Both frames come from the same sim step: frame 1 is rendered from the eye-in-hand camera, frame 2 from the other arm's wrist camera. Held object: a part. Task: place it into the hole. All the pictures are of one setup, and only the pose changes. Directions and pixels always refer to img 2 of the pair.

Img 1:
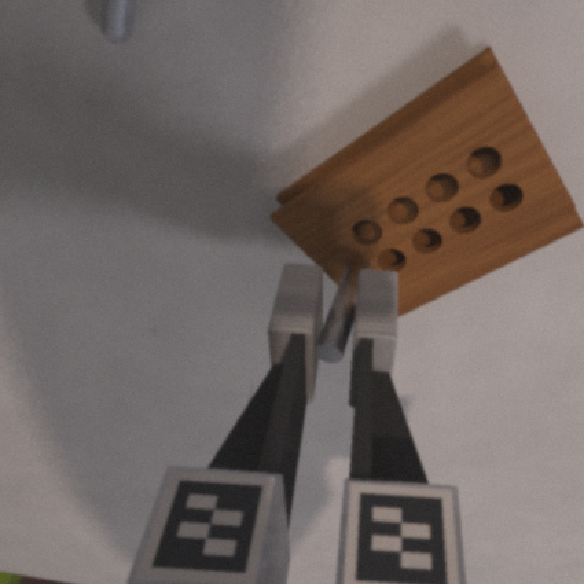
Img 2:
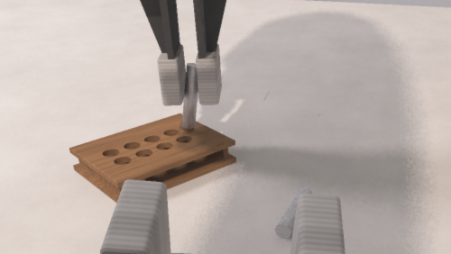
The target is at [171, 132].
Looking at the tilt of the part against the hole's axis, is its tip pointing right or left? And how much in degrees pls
left, 10.2 degrees

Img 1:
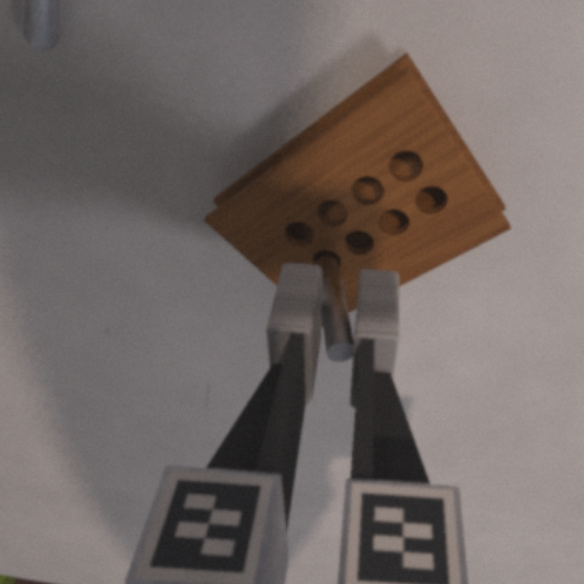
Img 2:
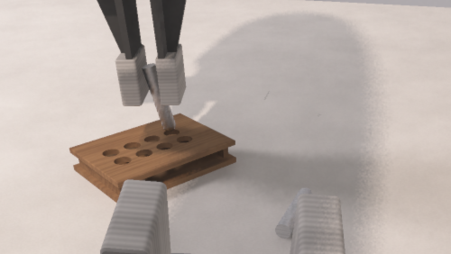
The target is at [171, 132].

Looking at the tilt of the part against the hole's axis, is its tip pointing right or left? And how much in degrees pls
right, 11.6 degrees

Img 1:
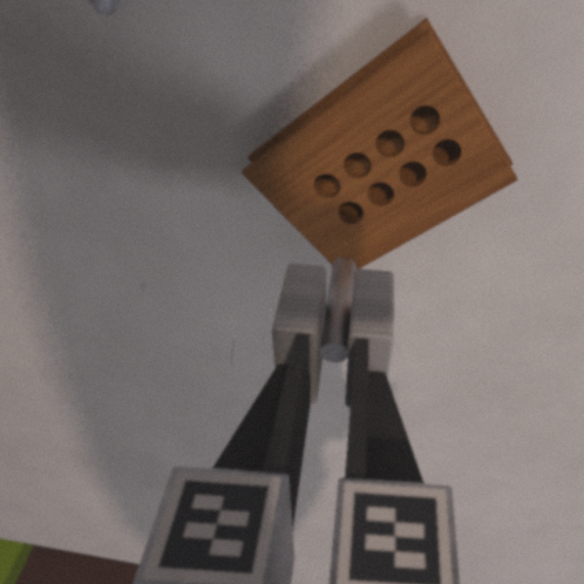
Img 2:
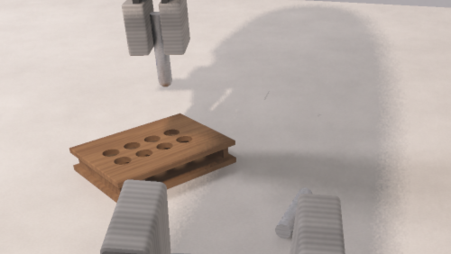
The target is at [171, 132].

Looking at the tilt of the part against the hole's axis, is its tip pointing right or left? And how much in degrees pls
0.0 degrees
